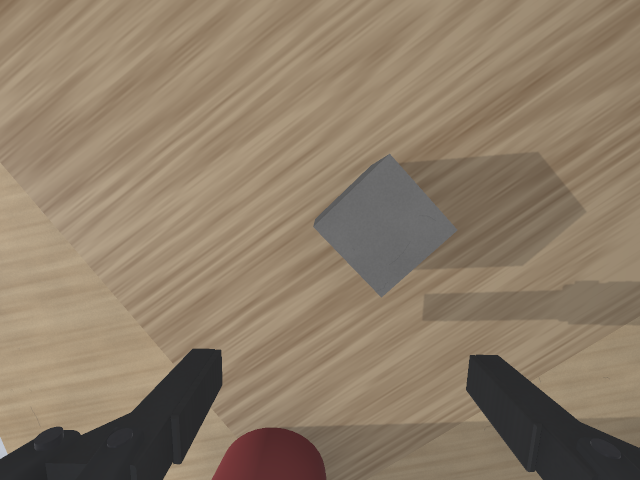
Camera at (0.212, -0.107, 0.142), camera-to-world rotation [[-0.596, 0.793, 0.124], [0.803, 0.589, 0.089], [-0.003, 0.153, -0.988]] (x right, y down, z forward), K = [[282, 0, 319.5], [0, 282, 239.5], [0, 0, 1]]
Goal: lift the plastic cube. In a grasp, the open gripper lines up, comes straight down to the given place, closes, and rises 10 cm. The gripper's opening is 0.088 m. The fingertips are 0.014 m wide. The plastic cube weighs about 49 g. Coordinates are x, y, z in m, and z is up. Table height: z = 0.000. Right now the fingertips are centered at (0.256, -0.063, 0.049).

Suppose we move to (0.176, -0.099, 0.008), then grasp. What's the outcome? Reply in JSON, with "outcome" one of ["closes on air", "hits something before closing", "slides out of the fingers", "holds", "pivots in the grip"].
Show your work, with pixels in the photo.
Open fingertips: (285, 139) and (478, 144)
Their height above the table: 0.008 m
Way in: clear.
Between the pads: nothing. They close 0.003 m to the side of it.
Answer: {"outcome": "closes on air"}
